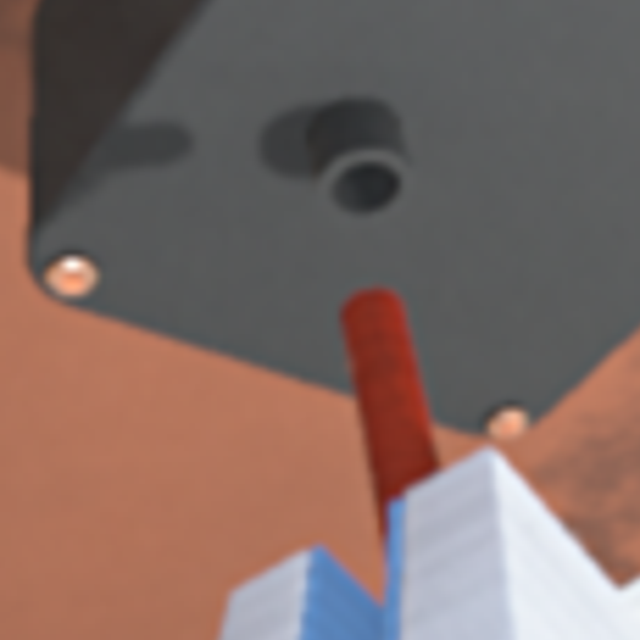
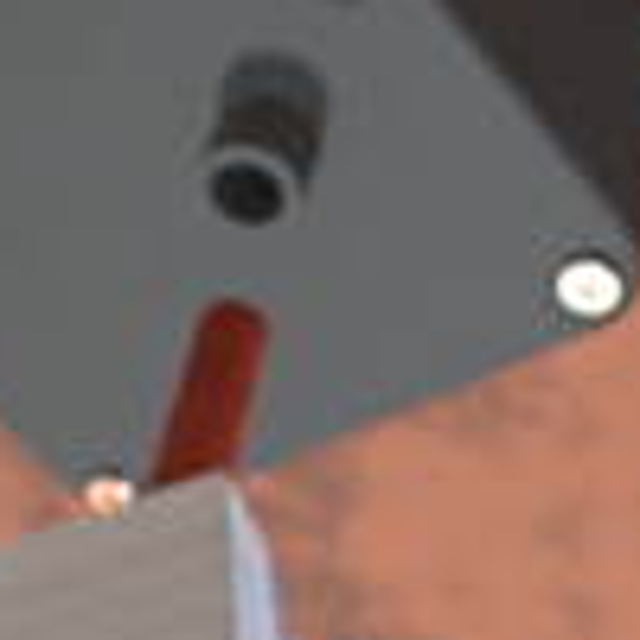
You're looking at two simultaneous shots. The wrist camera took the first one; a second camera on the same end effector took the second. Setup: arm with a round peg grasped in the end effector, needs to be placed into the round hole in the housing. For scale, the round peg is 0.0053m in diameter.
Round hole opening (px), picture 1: (366, 188)
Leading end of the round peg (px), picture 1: (371, 311)
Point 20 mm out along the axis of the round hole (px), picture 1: (403, 350)
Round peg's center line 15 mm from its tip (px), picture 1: (401, 452)
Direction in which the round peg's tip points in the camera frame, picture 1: [-0.19, -0.61, 0.77]
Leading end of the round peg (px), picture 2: (234, 327)
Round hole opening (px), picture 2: (246, 194)
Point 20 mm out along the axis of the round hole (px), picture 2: (180, 353)
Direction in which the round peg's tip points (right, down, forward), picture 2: [0.24, -0.56, 0.80]
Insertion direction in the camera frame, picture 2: [0.29, -0.55, 0.78]
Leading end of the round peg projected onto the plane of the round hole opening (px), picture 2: (288, 185)
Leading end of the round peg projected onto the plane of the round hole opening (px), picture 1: (340, 166)

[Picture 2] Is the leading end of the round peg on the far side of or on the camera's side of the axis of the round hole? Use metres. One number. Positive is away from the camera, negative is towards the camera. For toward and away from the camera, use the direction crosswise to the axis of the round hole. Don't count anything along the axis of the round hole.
-0.0025

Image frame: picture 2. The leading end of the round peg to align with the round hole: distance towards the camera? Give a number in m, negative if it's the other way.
-0.0025
